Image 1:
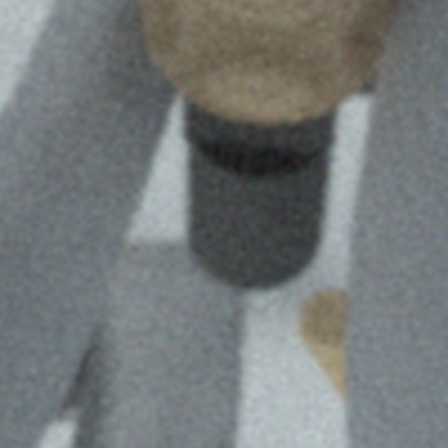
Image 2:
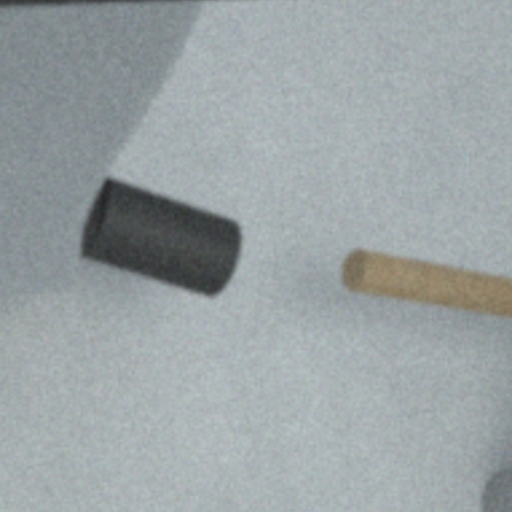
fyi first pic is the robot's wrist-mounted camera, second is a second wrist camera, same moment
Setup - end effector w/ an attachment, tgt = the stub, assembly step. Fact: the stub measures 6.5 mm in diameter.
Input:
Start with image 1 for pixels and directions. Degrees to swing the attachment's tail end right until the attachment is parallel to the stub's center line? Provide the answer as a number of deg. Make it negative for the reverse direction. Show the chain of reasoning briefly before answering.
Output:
Leading end at [254, 231]
30 mm back along its center line: [267, 39]
If it were straight, that would be at [161, 87]
The difference has a component of 95.5 px right
At about 14.51 px/mm, that's 95.5 / 14.51 = 6.6 mm
Its tail end leans asin(6.6 / 30) = 13° that way, so its leading end points left
=> -13
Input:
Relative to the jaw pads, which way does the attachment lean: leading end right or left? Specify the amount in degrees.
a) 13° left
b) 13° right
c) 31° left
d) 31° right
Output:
a
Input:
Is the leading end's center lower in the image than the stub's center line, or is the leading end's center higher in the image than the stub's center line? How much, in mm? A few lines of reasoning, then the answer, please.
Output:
Leading end at [254, 231], stub at [330, 319]
Gap along the axis ≈ 24.2 mm
Pushed straight on, it lands at [310, 317]
Its miss has a component of 1.6 px up in the image
Scale that way ≈ 10.4 px/mm
Offset = 1.6 / 10.4 = 0.2 mm
=> 0.2 mm higher
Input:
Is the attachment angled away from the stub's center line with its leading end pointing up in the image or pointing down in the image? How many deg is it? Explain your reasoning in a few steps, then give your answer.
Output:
Leading end at [254, 231]
30 mm back along its center line: [267, 39]
If it were straight, that would be at [161, 87]
The difference has a component of 54.6 px up in the image
At about 13.32 px/mm, that's 54.6 / 13.32 = 4.1 mm
Its tail end leans asin(4.1 / 30) = 8° that way, so its leading end points down in the image
=> 8° down
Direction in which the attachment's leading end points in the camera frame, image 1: [-0.23, 0.51, 0.83]
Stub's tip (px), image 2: [353, 269]
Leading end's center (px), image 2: [223, 259]
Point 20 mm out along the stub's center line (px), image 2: [246, 250]
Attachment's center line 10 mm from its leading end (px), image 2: [157, 237]
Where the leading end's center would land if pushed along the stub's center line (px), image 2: [354, 282]
